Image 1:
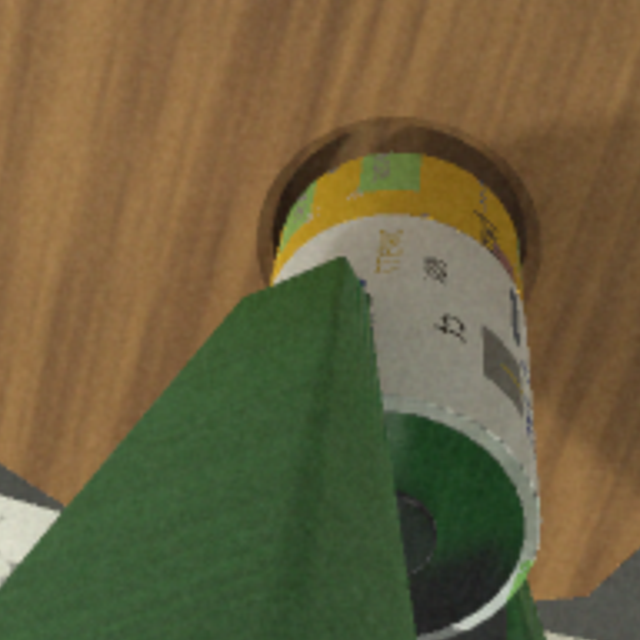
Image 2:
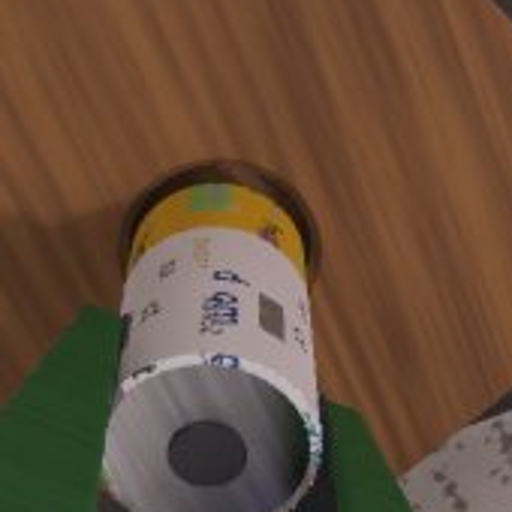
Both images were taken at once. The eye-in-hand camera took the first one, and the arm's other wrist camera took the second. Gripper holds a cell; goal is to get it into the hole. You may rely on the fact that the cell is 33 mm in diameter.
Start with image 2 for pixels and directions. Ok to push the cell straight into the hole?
Yes. It's lined up and straight, so push it straight in.
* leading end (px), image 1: [399, 262]
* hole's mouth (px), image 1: [398, 249]
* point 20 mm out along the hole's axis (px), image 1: [393, 319]
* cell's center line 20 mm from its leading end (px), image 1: [394, 334]
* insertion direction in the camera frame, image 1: [0.01, -0.37, 0.93]
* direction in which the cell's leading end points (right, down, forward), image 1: [0.01, -0.37, 0.93]
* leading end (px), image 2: [217, 262]
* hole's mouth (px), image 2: [219, 253]
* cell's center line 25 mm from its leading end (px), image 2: [214, 327]
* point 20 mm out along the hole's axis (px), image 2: [216, 303]
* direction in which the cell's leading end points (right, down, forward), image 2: [0.00, -0.36, 0.93]
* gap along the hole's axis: 4 mm
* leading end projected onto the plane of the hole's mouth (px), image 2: [218, 253]
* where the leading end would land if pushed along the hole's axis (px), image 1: [400, 250]
